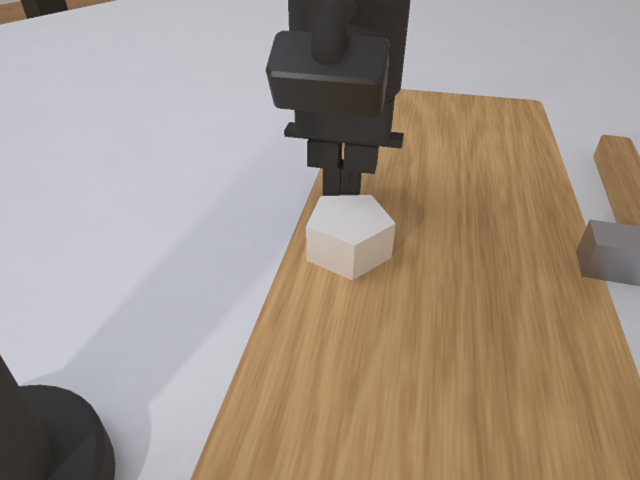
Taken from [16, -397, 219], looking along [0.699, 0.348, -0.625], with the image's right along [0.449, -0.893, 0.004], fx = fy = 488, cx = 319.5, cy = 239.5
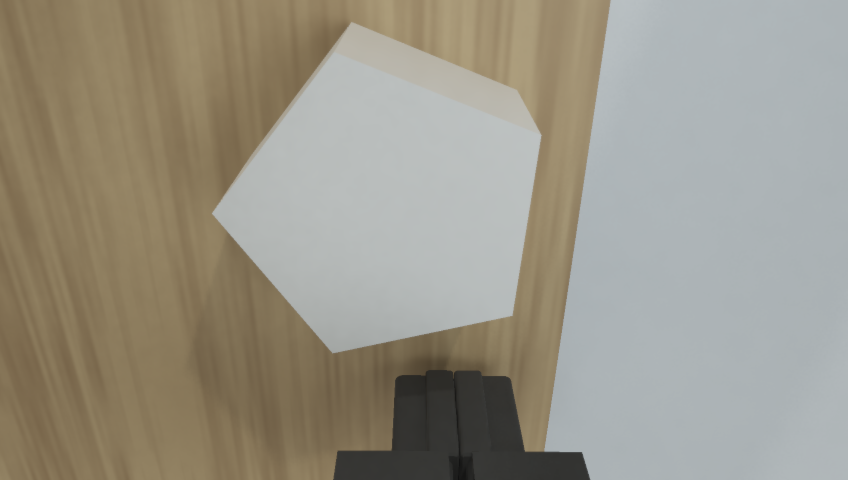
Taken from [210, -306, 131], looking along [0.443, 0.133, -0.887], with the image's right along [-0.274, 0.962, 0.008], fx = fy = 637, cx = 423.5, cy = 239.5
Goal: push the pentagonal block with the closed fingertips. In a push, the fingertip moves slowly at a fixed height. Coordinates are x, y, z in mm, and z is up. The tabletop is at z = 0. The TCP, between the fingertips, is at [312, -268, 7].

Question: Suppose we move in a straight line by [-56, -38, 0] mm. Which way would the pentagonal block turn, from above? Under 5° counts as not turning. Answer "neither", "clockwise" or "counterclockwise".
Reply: clockwise

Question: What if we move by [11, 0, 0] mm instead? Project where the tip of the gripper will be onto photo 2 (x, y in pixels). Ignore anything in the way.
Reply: [439, 427]

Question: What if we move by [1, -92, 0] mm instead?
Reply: [70, 315]
